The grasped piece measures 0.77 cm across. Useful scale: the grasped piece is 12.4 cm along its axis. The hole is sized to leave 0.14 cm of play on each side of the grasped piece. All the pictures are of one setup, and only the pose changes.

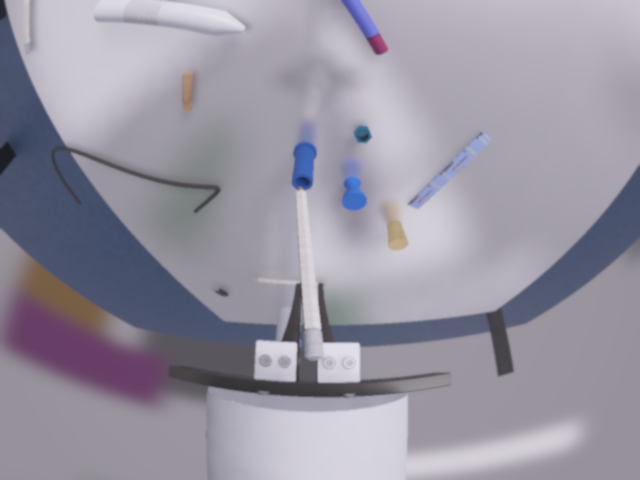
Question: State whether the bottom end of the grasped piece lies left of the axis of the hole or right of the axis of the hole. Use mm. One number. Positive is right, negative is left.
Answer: -1.5

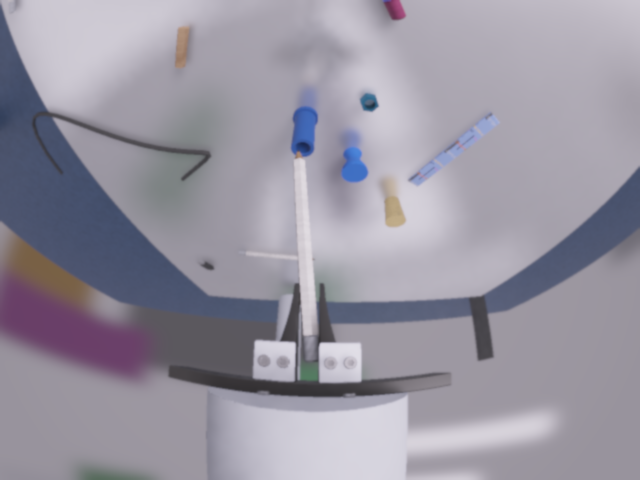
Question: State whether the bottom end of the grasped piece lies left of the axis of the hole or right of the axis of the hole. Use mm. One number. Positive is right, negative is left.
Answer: -2.7

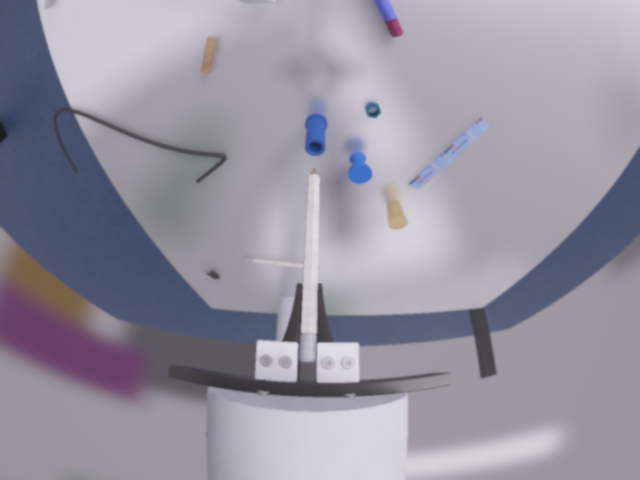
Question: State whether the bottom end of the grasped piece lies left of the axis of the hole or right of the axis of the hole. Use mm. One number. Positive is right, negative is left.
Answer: 0.0

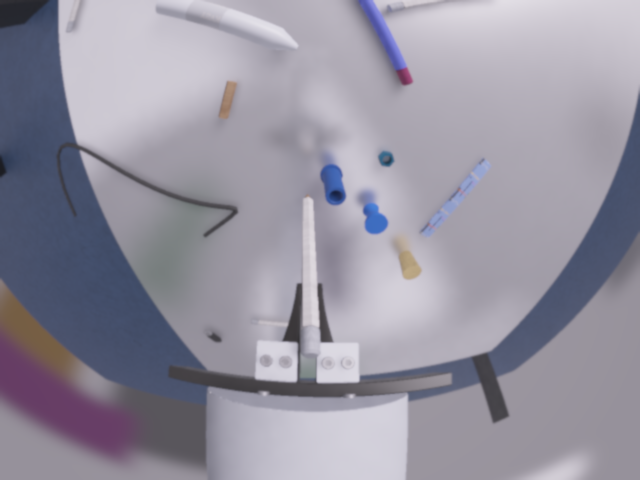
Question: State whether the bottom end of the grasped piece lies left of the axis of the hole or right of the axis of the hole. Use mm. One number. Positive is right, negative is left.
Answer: -21.2

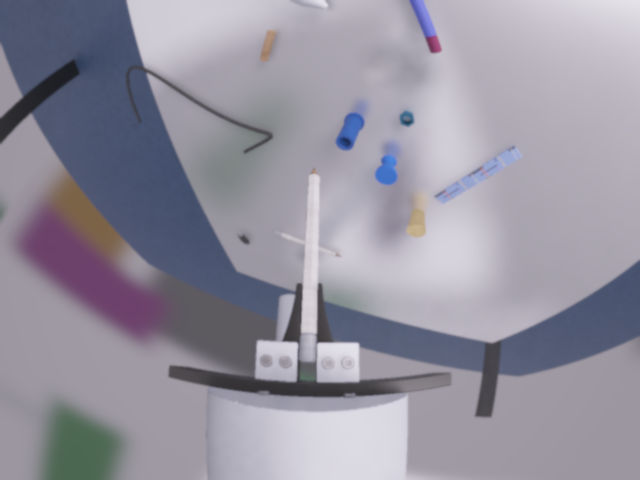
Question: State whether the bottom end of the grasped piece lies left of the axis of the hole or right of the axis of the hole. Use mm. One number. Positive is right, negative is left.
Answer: -12.3

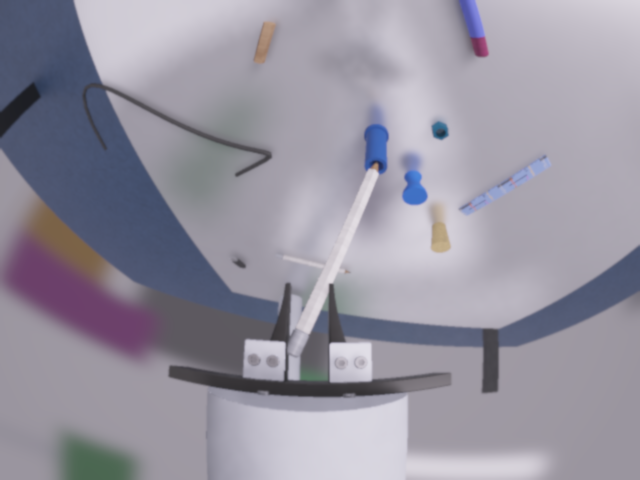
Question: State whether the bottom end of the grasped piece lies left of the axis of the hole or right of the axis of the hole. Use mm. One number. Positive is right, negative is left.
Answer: +0.9

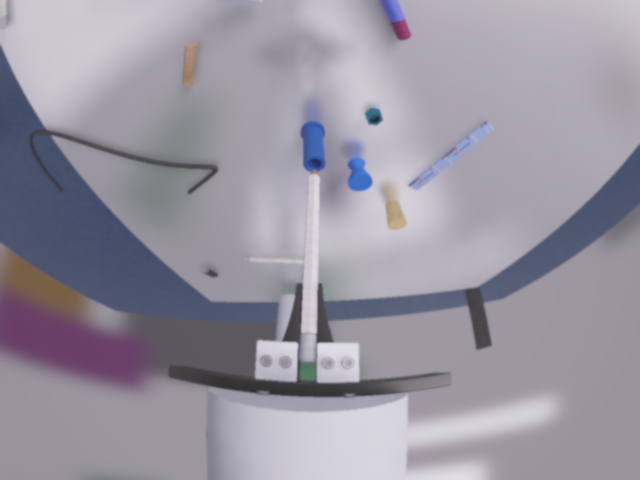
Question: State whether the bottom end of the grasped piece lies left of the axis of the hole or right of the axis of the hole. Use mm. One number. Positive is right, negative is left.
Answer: -0.2

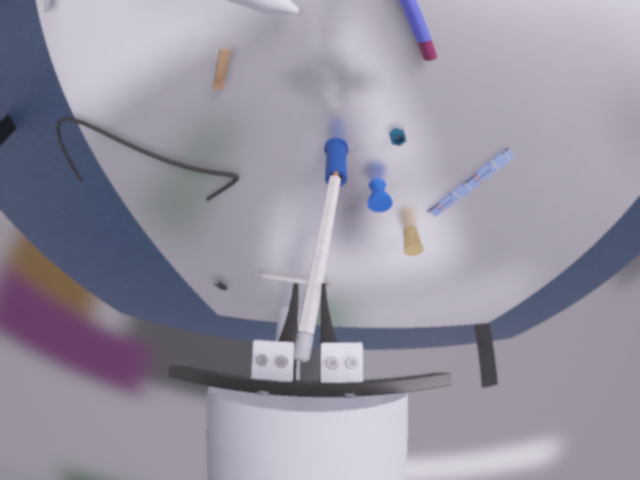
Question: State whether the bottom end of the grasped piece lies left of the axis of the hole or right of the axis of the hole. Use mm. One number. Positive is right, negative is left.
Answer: +0.4
